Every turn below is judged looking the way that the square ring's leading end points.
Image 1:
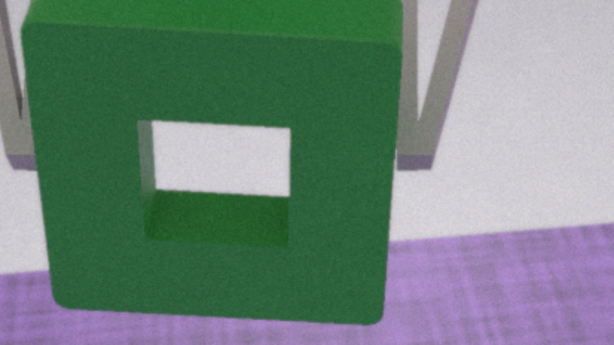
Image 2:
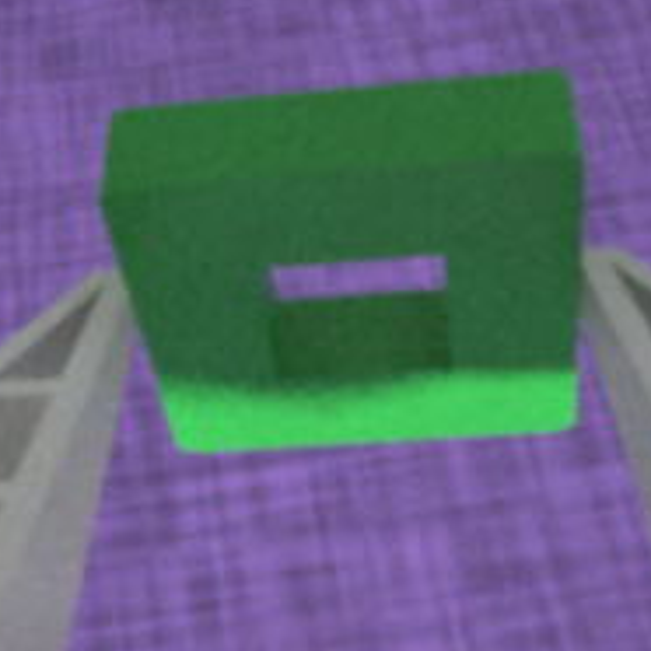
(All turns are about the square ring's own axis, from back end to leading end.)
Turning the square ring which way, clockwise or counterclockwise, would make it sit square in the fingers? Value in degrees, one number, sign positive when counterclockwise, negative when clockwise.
-4
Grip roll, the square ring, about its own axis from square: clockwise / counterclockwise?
Counterclockwise
